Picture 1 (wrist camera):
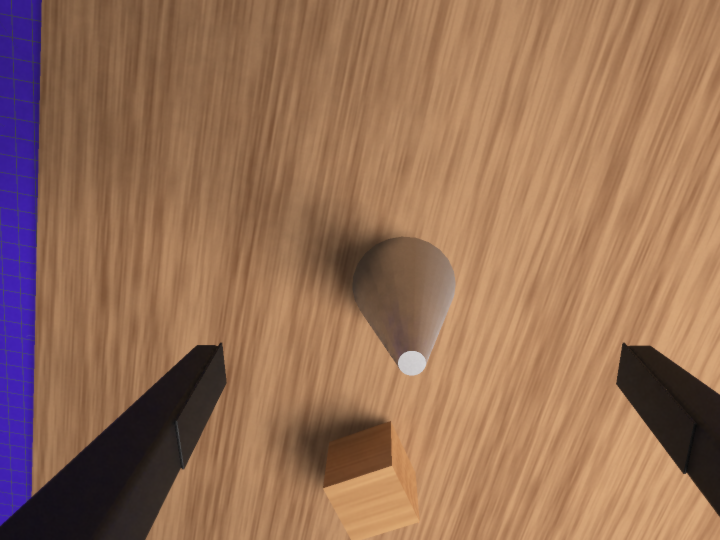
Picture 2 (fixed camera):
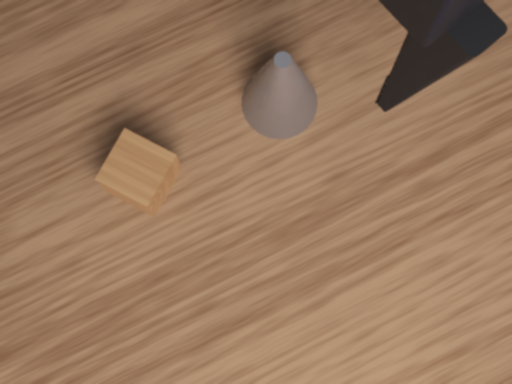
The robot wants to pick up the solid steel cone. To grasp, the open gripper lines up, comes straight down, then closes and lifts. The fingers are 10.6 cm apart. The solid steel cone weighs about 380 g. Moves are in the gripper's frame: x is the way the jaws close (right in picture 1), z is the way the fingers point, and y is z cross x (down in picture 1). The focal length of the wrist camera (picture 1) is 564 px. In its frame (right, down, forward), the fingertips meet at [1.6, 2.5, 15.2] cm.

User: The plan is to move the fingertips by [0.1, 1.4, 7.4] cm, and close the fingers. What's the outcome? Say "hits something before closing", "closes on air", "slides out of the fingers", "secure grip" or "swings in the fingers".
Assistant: secure grip
